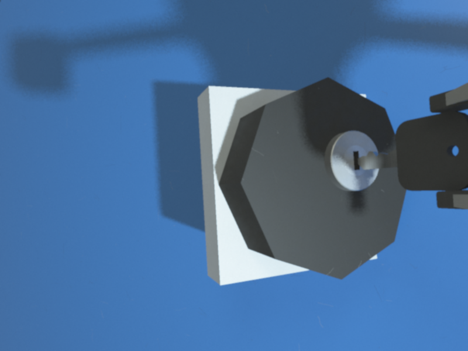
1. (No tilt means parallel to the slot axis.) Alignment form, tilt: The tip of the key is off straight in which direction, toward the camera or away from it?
The tip is off straight by 6° toward the camera.

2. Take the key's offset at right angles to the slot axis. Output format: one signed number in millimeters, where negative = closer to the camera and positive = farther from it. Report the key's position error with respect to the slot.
1.7

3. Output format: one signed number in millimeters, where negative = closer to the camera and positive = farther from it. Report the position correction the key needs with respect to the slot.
-1.7

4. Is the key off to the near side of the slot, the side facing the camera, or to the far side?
far
